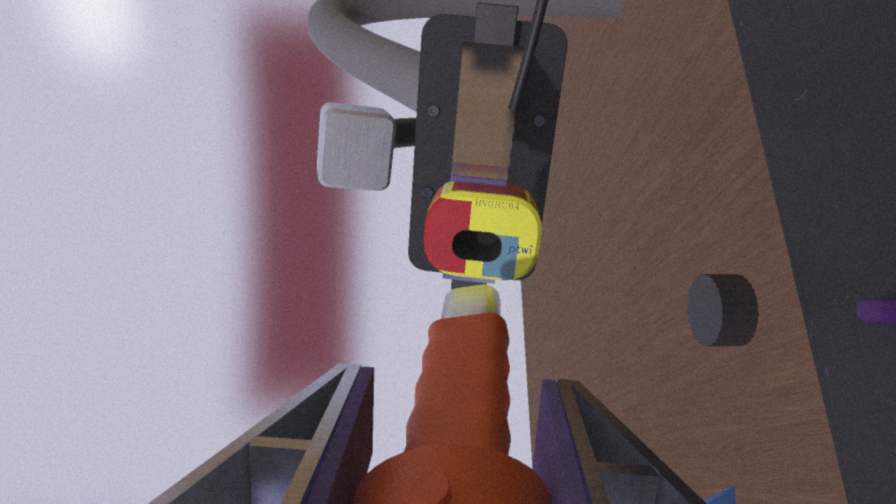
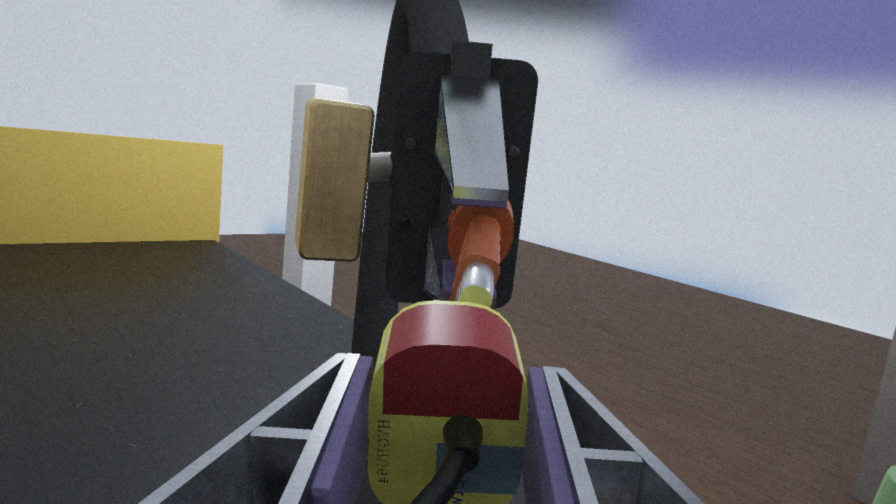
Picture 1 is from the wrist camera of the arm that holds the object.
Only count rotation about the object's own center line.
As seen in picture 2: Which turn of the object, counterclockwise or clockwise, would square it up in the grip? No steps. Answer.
counterclockwise
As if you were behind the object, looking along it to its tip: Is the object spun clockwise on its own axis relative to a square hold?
no
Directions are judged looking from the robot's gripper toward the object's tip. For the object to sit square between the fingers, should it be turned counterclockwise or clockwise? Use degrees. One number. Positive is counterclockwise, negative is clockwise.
-14
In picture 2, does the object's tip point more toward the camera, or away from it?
toward
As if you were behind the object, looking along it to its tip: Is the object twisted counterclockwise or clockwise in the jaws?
counterclockwise
